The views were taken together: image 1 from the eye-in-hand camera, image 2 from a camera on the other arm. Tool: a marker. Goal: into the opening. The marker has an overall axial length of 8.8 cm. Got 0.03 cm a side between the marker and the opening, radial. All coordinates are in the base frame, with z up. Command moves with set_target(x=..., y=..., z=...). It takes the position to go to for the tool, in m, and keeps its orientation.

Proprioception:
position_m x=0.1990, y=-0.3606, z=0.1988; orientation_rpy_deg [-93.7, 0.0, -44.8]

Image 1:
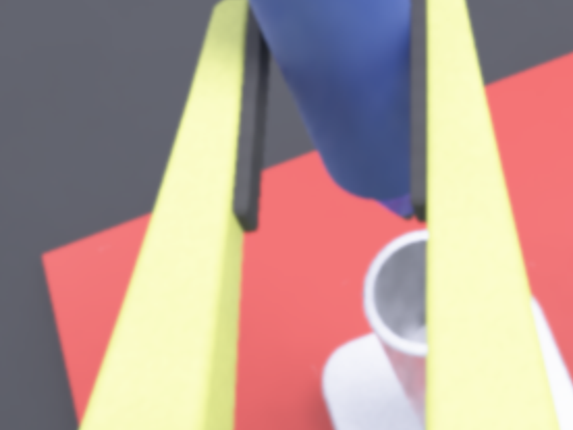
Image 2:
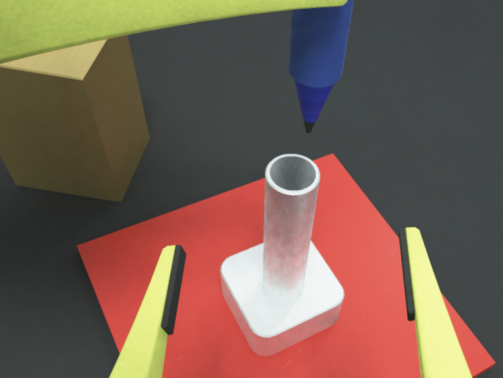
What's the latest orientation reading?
[-93.7, 0.0, -44.8]

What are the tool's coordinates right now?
x=0.1990, y=-0.3606, z=0.1988
